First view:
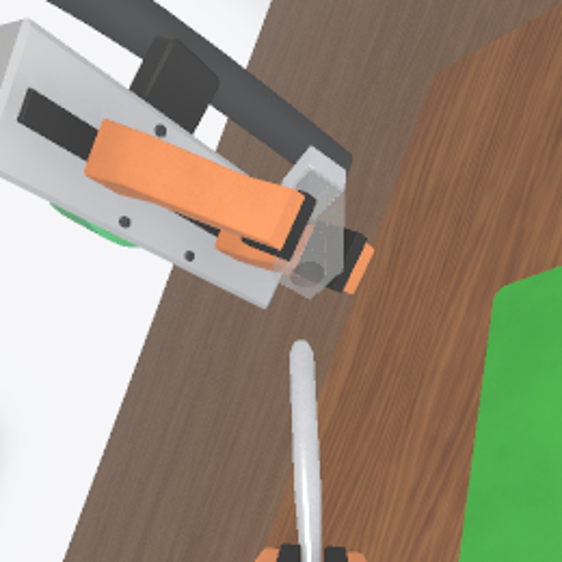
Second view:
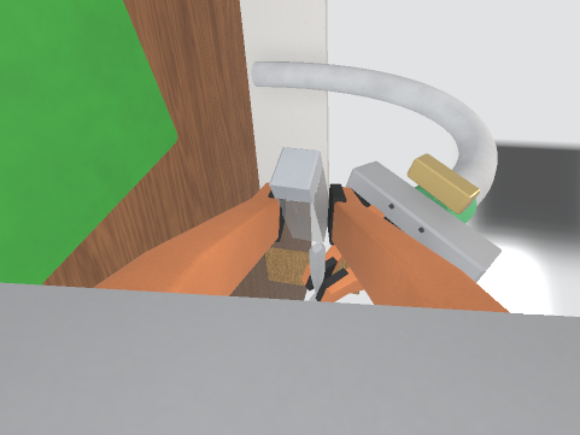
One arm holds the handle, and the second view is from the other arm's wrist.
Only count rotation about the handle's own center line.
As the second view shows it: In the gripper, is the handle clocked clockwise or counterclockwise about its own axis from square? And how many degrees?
0°
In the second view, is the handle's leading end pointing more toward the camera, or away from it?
Toward
